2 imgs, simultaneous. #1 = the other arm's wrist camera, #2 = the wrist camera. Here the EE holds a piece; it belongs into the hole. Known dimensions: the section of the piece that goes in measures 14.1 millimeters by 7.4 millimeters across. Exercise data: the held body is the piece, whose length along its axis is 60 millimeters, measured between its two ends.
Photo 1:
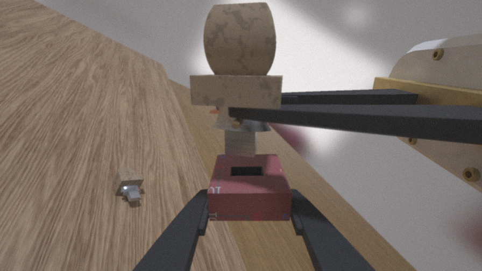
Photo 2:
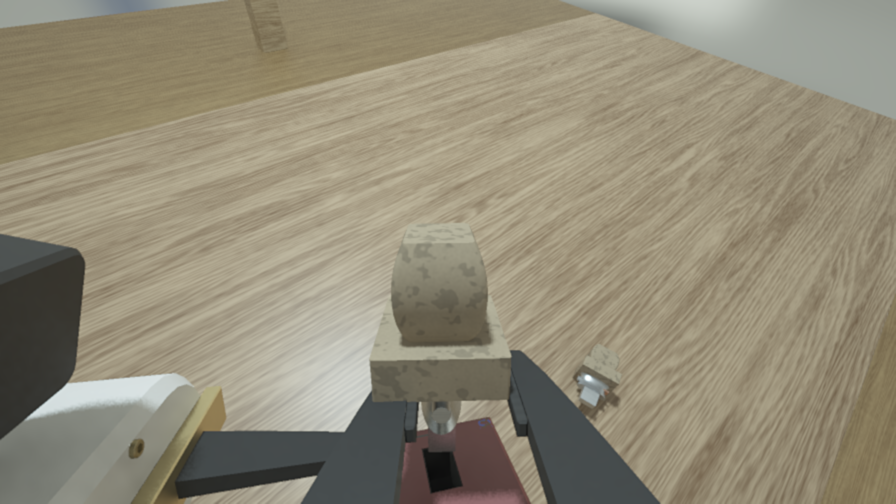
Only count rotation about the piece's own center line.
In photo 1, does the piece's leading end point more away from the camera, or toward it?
Away
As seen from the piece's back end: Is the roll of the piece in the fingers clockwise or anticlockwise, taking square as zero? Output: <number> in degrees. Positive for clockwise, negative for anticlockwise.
0
